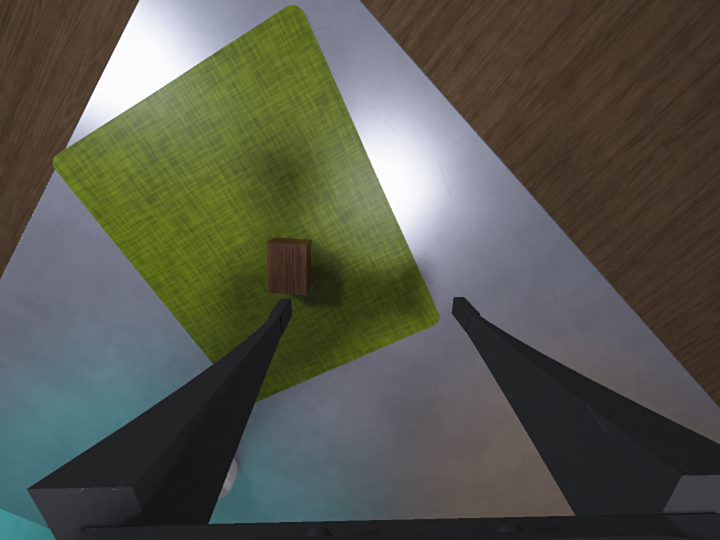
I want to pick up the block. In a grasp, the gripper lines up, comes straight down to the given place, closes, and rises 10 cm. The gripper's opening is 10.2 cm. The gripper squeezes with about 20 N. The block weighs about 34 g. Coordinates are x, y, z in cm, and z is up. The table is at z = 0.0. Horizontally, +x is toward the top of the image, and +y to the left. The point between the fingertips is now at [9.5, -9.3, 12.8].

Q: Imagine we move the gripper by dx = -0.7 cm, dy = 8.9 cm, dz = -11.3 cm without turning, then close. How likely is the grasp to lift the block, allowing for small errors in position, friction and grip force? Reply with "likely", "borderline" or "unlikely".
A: likely

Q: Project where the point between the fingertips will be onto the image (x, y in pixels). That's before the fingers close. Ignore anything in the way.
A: [281, 266]

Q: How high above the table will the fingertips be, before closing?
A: 1.5 cm
